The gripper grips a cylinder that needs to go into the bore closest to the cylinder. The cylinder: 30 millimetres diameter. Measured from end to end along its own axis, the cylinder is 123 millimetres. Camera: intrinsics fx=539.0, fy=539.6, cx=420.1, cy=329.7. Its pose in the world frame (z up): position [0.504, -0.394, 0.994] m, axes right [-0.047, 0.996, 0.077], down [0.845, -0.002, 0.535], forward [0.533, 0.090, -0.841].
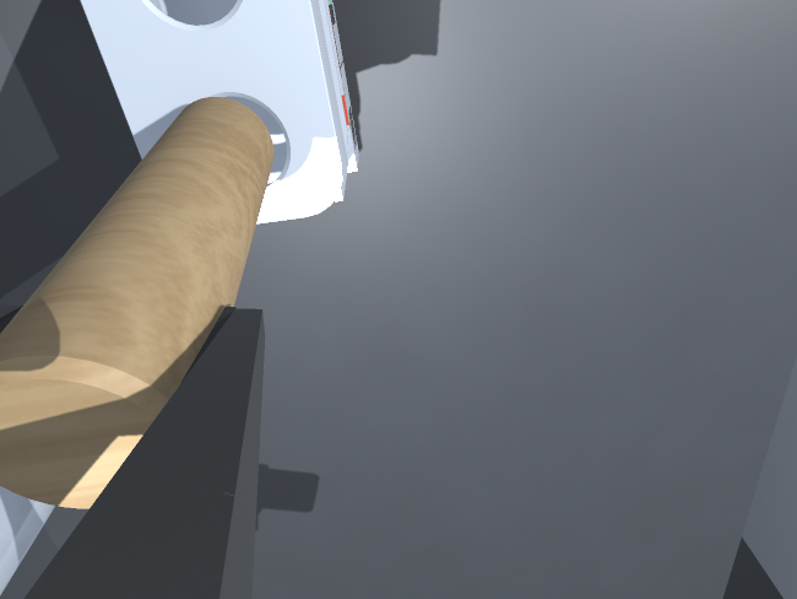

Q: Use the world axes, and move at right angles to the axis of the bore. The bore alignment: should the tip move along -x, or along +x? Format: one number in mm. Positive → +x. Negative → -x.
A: 2.2
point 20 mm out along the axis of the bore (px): (224, 164)

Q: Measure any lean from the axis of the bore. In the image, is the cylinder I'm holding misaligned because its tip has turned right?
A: No
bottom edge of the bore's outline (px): (246, 193)
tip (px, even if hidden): (225, 145)

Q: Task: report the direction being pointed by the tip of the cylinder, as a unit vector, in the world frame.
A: [-0.08, -0.05, -1.00]

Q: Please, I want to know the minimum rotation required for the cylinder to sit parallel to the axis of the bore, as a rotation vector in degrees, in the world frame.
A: [3, -5, 0]
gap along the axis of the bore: 6.8 mm
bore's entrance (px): (238, 147)

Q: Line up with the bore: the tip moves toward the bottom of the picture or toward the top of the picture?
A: down
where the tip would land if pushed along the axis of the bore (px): (230, 140)
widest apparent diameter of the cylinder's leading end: 92 px
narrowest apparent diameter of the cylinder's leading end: 77 px
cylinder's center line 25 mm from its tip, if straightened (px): (204, 167)

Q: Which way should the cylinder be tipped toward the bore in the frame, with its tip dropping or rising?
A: dropping

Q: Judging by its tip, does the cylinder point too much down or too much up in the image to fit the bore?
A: up
